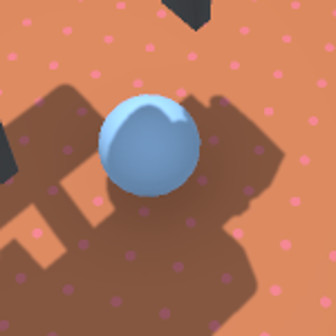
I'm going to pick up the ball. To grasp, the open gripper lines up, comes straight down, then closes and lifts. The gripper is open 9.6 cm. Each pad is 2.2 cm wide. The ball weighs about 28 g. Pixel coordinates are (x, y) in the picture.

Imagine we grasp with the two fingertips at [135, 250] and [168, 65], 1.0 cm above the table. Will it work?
Yes.
